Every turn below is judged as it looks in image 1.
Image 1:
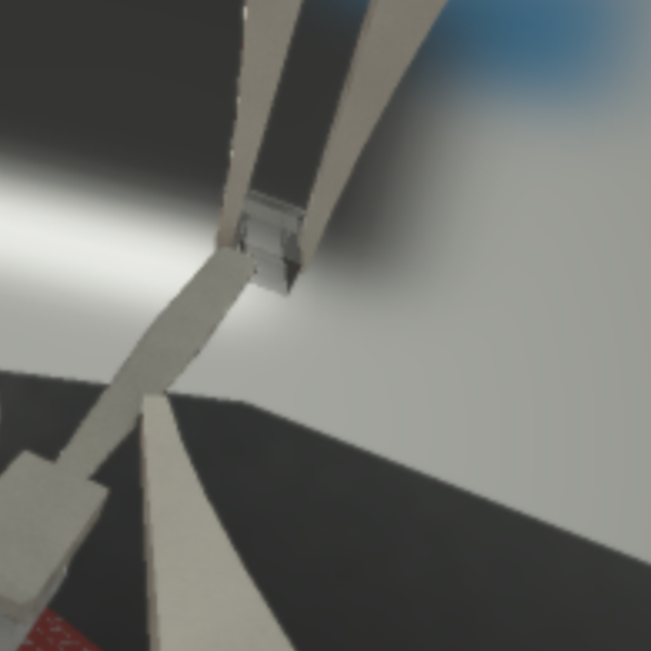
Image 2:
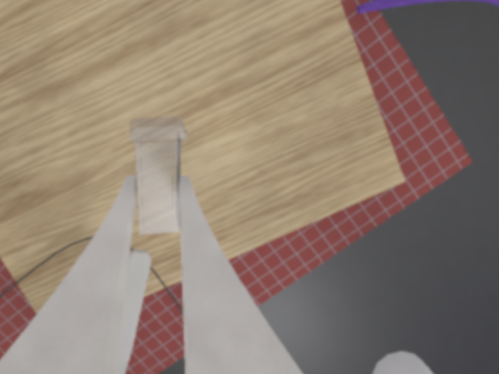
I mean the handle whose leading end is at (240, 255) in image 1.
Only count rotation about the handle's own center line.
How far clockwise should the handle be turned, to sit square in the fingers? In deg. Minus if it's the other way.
-18
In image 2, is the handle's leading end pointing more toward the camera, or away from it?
toward
